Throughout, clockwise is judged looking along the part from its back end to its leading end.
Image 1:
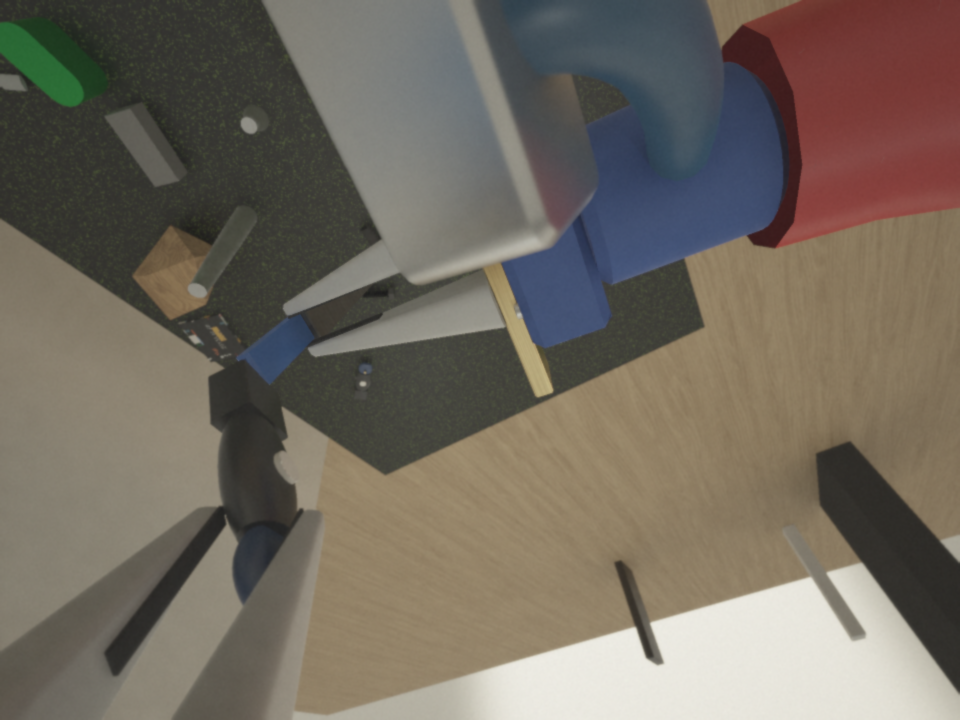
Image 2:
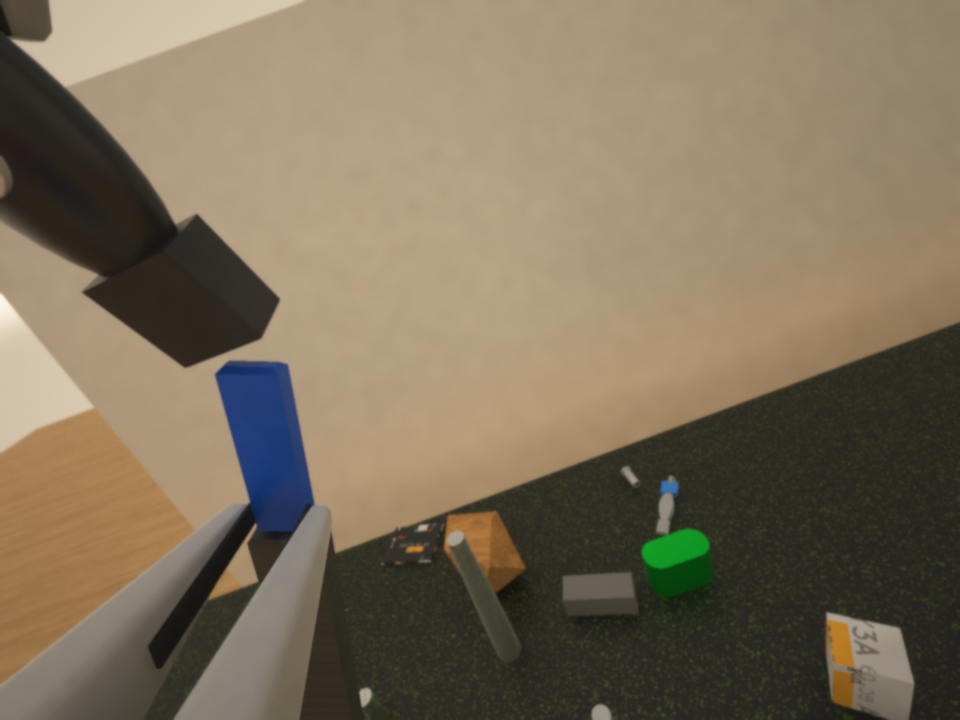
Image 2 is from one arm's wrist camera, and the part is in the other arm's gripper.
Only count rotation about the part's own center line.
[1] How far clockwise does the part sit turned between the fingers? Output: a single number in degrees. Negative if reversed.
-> -19
